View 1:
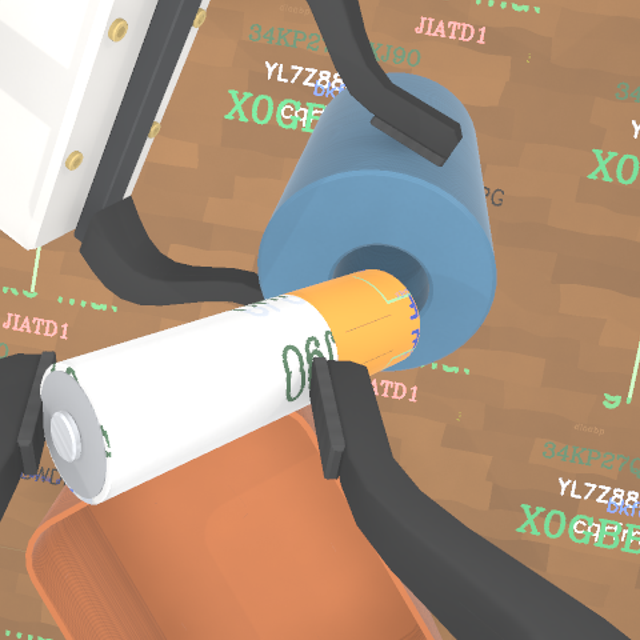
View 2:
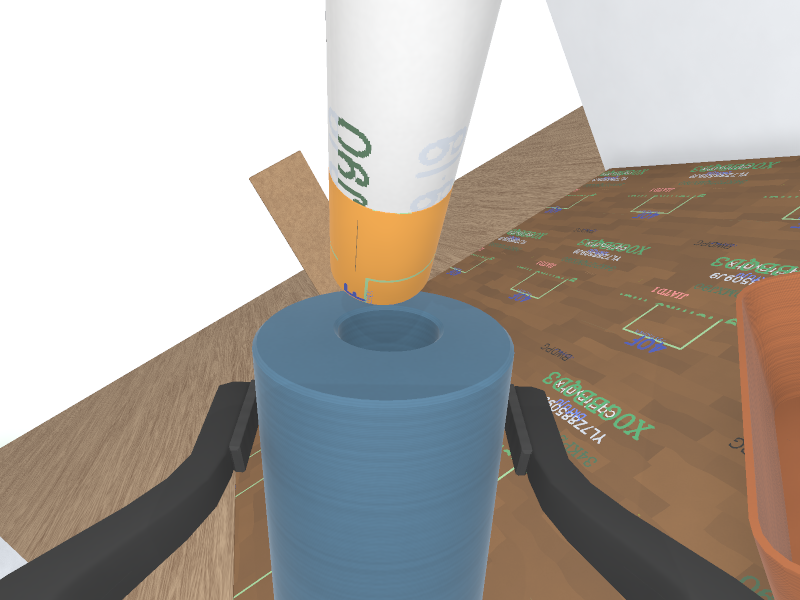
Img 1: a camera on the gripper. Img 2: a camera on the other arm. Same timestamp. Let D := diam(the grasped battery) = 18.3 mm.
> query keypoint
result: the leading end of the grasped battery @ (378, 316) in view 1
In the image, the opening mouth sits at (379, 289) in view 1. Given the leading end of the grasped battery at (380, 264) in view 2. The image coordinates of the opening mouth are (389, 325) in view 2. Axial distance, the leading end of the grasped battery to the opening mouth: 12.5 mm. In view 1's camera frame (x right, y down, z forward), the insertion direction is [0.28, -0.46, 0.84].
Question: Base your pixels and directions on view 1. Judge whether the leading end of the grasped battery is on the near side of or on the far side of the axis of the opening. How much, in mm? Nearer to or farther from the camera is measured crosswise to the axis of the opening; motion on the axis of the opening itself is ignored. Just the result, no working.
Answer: near side, 2 mm
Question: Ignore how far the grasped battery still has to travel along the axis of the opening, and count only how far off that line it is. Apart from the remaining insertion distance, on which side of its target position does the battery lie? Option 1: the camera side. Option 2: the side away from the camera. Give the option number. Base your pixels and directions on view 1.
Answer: 1
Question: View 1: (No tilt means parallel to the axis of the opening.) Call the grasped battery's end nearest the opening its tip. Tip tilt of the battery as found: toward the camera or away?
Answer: As found, the tip is tilted 12° away from the camera.
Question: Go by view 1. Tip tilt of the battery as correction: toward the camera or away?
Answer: As correction, the tip should be tilted 12° toward the camera.
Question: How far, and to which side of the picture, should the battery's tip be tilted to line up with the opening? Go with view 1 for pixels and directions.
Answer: 33° to the left
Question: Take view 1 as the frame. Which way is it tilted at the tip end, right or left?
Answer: right
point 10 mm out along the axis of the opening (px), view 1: (375, 316)
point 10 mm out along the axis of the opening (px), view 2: (390, 276)
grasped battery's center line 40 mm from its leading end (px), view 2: (406, 54)
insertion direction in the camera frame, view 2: [-0.03, 0.93, 0.37]
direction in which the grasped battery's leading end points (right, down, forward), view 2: [-0.11, 0.55, 0.83]
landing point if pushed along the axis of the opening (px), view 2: (379, 326)
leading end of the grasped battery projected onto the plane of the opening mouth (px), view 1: (383, 282)
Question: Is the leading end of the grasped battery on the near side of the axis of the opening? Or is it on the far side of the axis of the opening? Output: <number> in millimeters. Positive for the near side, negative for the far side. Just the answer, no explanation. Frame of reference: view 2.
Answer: 0
